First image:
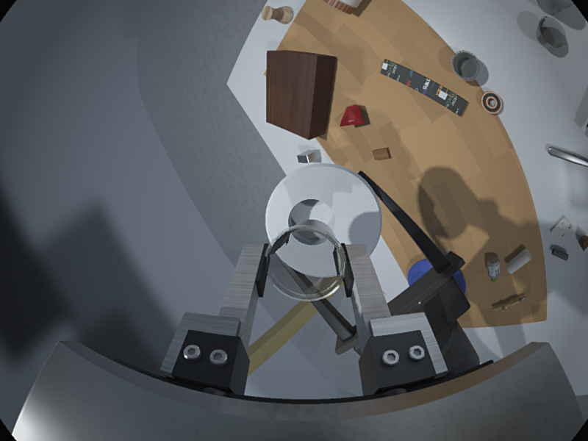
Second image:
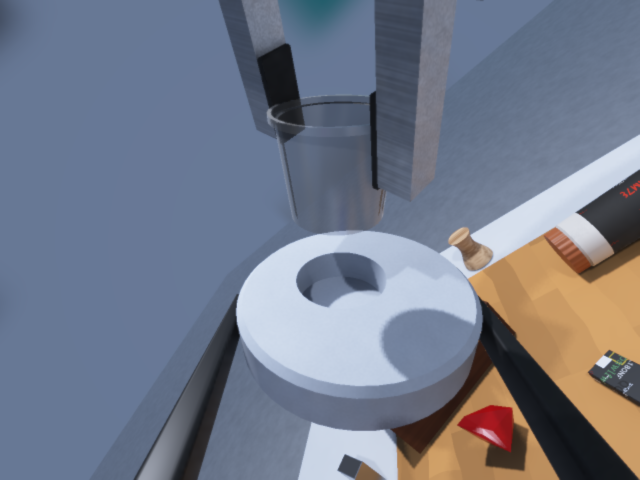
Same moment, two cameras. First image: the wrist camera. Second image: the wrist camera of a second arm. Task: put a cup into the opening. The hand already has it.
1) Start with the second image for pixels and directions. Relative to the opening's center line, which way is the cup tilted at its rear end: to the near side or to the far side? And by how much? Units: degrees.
Far side, 0.1 degrees
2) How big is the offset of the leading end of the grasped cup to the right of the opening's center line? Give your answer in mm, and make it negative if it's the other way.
-1.0
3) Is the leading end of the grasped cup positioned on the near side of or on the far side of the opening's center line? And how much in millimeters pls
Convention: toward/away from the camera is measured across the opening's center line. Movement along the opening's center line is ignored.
Near side, 5.4 mm
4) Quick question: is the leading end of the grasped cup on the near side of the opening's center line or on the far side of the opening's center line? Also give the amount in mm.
Near side, 5.4 mm
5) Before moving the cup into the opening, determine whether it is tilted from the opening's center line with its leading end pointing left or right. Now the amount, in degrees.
Right, 0.1 degrees
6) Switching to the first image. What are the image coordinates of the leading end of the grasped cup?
[311, 243]
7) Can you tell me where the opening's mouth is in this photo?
[311, 222]
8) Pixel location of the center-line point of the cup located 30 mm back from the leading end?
[304, 266]
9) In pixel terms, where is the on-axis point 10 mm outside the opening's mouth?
[310, 226]
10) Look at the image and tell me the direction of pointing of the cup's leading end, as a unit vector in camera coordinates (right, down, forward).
[0.17, -0.22, 0.96]
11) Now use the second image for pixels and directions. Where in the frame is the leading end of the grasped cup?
[337, 211]
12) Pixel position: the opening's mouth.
[341, 277]
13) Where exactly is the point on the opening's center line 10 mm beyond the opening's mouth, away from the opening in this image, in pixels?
[340, 254]
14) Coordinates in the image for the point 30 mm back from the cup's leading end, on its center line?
[335, 110]
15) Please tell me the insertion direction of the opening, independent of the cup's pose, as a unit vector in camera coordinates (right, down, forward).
[0.03, 0.84, 0.54]
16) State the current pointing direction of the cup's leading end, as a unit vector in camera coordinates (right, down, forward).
[0.03, 0.84, 0.54]
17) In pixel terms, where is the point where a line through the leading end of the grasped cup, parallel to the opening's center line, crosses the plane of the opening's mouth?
[338, 287]
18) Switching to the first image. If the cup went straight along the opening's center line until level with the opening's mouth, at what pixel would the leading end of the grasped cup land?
[315, 229]
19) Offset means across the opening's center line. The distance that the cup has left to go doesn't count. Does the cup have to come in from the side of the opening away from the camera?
Yes
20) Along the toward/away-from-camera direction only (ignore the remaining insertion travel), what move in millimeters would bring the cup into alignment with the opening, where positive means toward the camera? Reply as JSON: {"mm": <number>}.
{"mm": 3.7}
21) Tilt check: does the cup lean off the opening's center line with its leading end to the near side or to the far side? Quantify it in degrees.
0.0 degrees
